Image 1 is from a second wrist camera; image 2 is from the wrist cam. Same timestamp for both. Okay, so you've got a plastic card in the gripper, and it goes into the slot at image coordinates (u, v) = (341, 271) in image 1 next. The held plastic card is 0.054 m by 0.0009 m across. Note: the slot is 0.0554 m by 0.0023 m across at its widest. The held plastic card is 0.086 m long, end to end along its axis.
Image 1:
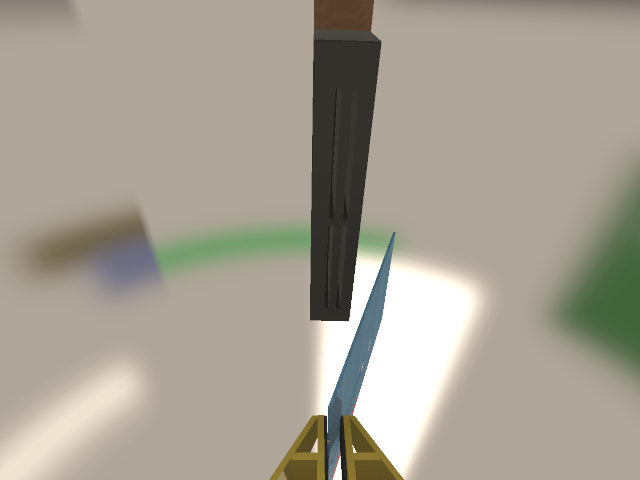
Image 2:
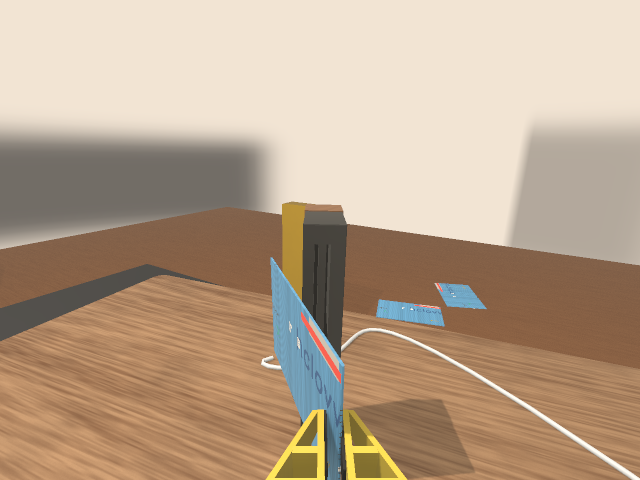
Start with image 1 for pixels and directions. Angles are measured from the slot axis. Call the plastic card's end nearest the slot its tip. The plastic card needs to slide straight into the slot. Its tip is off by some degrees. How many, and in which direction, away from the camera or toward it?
6 degrees, away from the camera.
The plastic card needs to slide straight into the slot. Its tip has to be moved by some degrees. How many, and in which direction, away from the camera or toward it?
6 degrees, toward the camera.
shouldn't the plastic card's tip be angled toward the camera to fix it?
yes
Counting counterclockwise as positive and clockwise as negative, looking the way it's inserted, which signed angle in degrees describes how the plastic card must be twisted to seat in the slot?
-2°
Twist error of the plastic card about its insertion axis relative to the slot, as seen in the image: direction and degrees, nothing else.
counterclockwise 2°
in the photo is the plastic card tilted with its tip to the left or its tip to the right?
right
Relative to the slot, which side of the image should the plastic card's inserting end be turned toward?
Left
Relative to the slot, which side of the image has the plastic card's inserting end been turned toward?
Right
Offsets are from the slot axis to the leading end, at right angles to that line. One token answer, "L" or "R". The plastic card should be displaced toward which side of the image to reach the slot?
L
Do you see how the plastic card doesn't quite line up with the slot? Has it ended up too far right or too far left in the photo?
It's ended up too far right.
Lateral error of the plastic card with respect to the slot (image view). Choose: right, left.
Right
